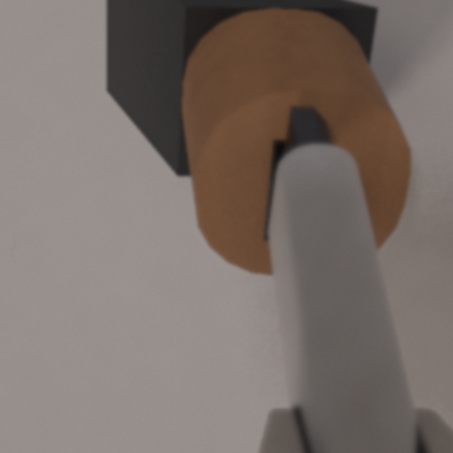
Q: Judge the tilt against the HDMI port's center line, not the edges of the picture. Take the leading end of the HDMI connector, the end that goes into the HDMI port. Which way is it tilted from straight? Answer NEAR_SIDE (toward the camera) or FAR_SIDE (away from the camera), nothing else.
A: NEAR_SIDE
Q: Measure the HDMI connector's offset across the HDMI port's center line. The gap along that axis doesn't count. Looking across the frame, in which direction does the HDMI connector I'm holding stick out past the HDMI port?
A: To the right.
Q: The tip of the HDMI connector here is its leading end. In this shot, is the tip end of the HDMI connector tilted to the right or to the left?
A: It's tilted to the right.
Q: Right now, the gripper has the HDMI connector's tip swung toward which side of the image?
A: Right
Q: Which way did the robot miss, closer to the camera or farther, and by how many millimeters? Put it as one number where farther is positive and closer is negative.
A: -7.2 mm
